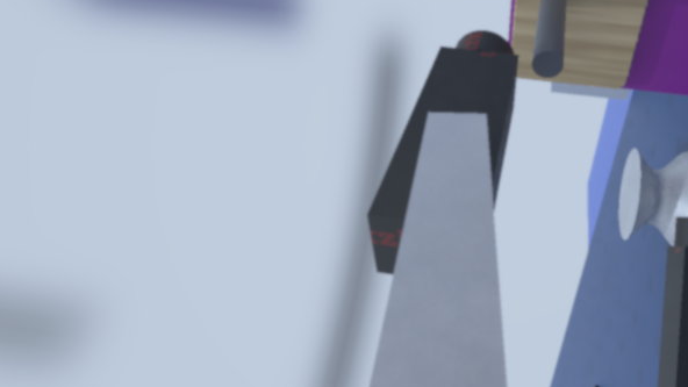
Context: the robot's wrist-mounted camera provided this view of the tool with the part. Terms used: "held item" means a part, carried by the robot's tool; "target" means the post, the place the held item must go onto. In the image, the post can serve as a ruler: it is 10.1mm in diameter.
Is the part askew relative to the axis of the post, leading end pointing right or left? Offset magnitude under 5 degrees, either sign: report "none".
none
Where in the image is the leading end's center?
(484, 57)
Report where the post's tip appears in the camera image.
(547, 64)
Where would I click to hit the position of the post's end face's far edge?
(544, 77)
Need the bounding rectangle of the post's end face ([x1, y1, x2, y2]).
[531, 51, 563, 78]
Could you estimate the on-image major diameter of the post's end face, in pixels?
32 px
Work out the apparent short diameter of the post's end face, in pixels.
27 px
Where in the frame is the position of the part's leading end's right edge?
(514, 63)
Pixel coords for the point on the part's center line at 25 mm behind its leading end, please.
(470, 104)
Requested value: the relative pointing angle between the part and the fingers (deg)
10 degrees
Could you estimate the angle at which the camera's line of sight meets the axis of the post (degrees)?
32 degrees
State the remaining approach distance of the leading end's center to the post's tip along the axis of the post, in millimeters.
3.4 mm
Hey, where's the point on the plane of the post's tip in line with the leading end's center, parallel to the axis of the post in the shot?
(486, 52)
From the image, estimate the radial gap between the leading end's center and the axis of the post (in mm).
20.0 mm
